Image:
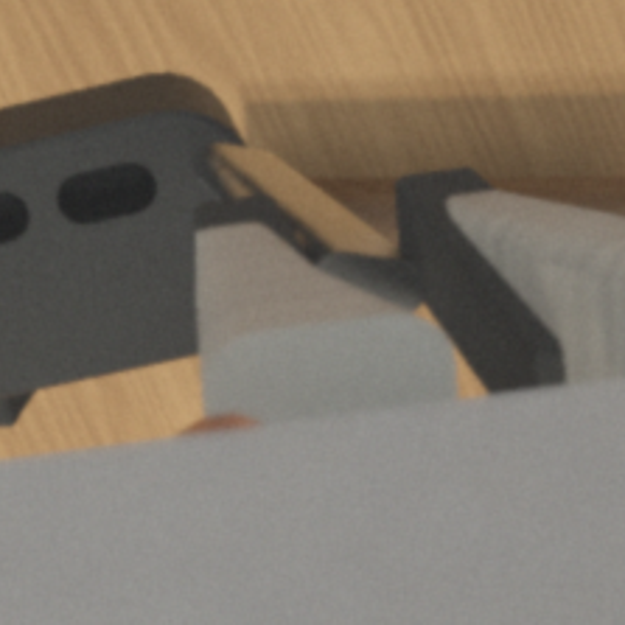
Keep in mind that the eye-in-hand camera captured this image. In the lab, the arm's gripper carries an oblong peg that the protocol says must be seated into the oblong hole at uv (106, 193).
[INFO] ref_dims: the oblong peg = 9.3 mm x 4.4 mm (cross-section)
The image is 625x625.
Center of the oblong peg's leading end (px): (237, 168)
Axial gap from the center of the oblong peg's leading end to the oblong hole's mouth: 3.4 mm
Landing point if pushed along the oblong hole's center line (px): (233, 157)
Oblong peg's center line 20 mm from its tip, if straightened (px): (273, 242)
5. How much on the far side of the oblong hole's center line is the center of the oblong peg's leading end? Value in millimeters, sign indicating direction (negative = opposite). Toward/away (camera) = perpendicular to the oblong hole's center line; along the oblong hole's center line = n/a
-0.1
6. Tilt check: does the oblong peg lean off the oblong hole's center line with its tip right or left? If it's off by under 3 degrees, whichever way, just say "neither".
Left
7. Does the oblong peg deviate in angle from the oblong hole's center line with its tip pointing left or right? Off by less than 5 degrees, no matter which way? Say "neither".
Left
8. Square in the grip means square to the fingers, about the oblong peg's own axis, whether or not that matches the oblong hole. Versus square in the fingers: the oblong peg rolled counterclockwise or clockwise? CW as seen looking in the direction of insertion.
Clockwise
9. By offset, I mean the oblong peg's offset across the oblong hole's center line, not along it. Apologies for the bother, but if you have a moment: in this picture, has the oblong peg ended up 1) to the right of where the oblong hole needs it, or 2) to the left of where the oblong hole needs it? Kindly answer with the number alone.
1
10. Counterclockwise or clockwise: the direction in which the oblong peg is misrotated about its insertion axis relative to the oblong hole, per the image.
clockwise
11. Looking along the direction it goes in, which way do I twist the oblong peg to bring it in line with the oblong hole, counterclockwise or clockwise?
Twist it 25° counterclockwise.
